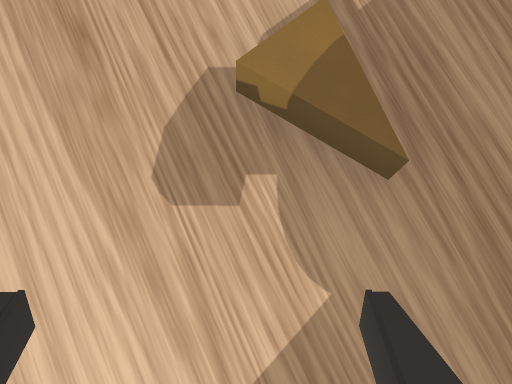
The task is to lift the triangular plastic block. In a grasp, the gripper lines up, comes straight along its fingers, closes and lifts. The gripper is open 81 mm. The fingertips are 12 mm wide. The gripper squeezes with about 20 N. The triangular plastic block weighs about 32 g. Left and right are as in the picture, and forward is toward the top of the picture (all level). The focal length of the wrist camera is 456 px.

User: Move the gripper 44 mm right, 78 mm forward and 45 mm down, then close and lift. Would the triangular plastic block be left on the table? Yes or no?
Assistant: No

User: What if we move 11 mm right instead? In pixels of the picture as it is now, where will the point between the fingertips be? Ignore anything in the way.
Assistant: (243, 307)
